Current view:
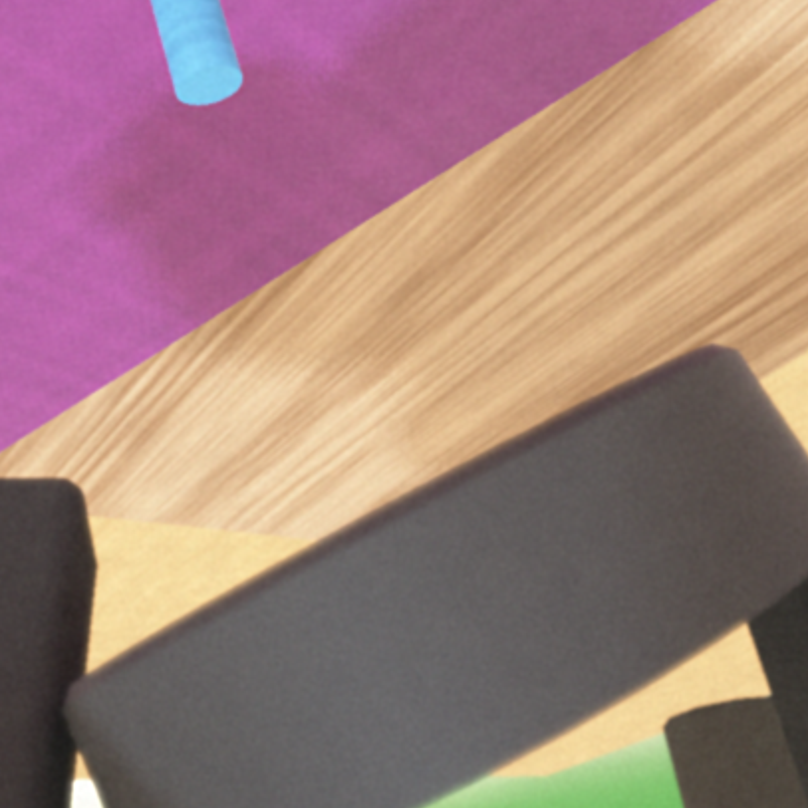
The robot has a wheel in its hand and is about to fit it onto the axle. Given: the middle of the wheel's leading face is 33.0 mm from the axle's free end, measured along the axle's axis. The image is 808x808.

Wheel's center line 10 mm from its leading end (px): (480, 679)
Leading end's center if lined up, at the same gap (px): (338, 536)
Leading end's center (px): (394, 519)
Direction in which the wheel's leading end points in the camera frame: [-0.45, -0.84, 0.31]
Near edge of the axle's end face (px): (203, 68)
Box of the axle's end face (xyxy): [176, 65, 242, 104]
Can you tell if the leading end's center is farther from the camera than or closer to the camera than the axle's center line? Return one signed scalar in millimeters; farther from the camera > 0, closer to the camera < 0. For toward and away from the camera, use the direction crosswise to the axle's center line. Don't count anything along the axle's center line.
-0.4
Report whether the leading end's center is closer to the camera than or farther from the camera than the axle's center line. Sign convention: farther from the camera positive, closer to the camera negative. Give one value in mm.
-0.4
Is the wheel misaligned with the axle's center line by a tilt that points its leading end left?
Yes
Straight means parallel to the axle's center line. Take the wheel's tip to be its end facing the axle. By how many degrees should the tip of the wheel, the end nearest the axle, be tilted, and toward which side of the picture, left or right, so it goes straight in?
11.4° to the right
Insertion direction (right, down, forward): [-0.25, -0.89, 0.39]
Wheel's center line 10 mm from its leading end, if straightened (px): (448, 693)
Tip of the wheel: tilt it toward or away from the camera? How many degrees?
Away, 4.4°
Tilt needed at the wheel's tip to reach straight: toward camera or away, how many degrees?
Away, 4.4°
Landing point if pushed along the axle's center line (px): (255, 68)
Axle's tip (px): (209, 85)
